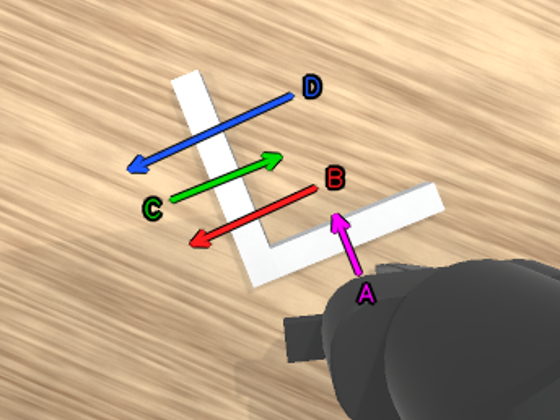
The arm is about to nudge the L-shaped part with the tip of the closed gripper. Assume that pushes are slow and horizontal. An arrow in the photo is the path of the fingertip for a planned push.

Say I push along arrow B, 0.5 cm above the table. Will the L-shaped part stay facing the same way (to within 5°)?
Yes.
